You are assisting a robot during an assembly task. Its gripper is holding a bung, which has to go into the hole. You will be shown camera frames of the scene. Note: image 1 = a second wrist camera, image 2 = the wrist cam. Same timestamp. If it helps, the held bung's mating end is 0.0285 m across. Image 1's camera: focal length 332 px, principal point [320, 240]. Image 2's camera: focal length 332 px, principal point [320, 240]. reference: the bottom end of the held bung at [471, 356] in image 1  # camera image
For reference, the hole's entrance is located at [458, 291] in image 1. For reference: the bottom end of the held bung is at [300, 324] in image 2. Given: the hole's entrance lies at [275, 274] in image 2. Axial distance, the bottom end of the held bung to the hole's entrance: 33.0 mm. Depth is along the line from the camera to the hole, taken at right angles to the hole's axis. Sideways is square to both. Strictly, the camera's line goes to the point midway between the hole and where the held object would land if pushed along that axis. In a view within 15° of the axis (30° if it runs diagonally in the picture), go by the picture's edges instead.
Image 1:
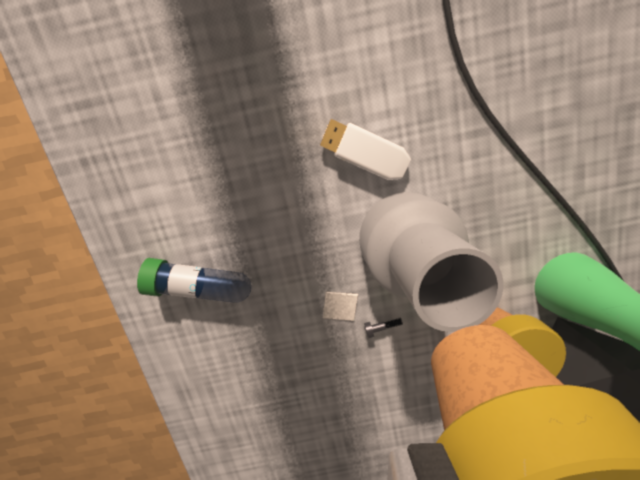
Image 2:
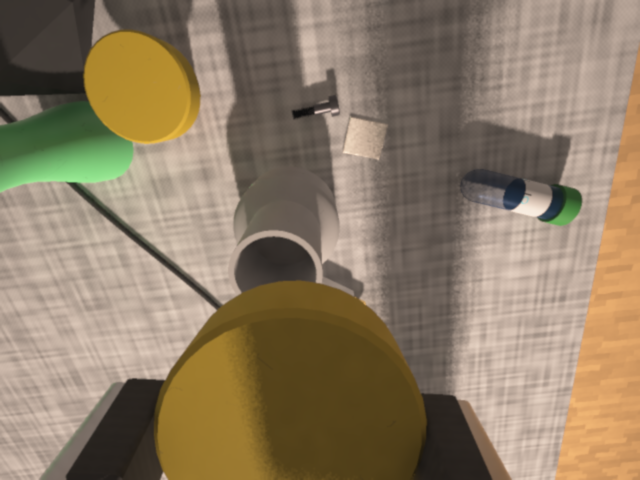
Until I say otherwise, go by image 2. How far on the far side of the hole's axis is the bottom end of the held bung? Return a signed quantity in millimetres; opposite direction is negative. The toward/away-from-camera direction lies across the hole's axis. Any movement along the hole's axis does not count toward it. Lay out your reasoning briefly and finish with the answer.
Image 2: leading end at [300, 324], hole at [275, 274]
Image 1: leading end at [471, 356], hole at [458, 291]
Let g be the gap along the axis, d the offset away from image 2's camera, and s the offset to the right in image 2
s ≈ 9.7 mm
In image 2 it looks 11.1 mm out along the axis: 0.48 g + 0.88 d - 0.08 s = 11.1
In image 1 it looks 14.7 mm out along the axis: 0.56 g - 0.52 d - 0.64 s = 14.7
Solving: g = 33.1 mm, d = -4.6 mm
Answer: -4.6

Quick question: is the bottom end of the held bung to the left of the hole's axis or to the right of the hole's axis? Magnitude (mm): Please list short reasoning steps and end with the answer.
Leading end at [300, 324], hole at [275, 274]
Gap along the axis ≈ 33.0 mm
Pushed straight in, it lands at [304, 267]
Its miss has a component of 27.6 px right
Scale that way ≈ 2.85 px/mm
Offset = 27.6 / 2.85 = 9.7 mm
Answer: Right, 9.7 mm

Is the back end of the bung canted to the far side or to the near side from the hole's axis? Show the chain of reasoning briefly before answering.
If it were straight, the bung would be seen about 36° from end-on
It's seen about 25° from end-on
Its back end leans 36 - 25 = 11° to the near side, so its leading end points to the far side
Answer: Near side

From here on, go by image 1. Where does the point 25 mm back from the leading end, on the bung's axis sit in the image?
[525, 451]

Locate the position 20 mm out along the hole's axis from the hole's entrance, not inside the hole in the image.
[485, 319]

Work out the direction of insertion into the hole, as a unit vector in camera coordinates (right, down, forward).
[-0.03, -0.28, 0.96]

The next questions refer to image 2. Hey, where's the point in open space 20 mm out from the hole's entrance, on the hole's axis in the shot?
[267, 306]

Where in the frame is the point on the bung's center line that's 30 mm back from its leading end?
[294, 402]

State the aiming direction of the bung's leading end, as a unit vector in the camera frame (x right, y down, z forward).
[-0.02, -0.18, 0.98]

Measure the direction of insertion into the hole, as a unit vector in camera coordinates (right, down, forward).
[-0.01, -0.37, 0.93]

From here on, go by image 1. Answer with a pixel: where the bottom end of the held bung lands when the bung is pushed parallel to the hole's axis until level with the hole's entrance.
[429, 300]

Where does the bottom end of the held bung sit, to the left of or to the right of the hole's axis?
Left
